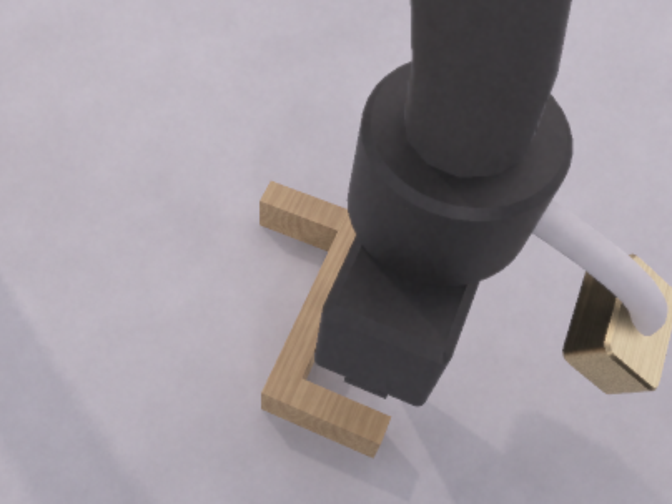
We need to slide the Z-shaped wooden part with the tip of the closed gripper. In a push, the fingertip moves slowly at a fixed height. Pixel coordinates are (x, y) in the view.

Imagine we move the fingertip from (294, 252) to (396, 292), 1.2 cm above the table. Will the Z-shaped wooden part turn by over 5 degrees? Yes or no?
Yes
